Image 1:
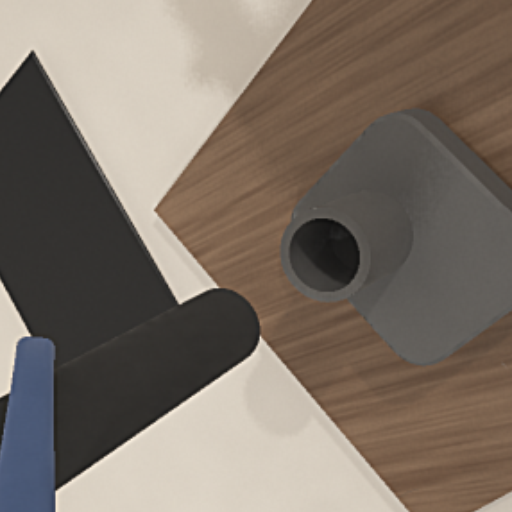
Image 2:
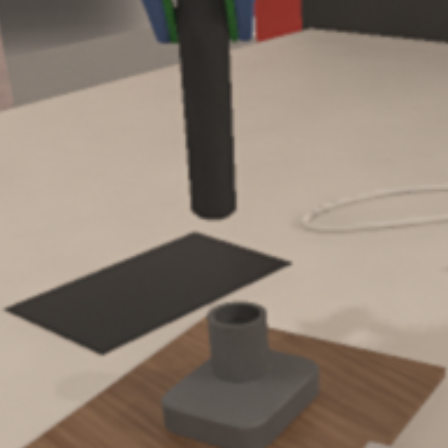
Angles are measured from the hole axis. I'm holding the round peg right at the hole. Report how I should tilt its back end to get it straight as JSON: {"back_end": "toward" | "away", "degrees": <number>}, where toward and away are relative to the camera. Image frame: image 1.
{"back_end": "away", "degrees": 6}
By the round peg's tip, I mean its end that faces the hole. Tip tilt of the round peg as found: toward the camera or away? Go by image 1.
As found, the tip is tilted 6° away from the camera.
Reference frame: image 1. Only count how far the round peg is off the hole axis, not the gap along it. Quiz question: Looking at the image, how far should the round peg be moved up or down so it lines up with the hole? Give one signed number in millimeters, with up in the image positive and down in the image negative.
+4.1 mm
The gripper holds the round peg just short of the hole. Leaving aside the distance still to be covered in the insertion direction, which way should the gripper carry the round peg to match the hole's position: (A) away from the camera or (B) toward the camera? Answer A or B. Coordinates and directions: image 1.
B
